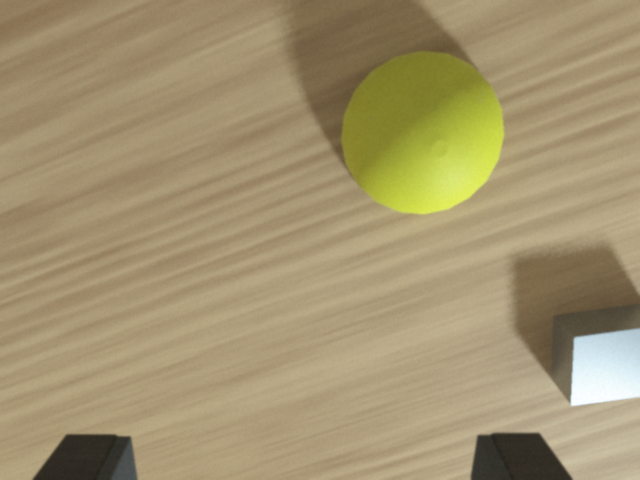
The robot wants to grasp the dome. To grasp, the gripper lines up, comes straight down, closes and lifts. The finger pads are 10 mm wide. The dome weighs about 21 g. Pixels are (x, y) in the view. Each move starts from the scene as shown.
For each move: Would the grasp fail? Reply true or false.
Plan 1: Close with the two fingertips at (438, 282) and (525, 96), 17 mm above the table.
true
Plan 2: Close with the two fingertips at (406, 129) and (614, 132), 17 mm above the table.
true
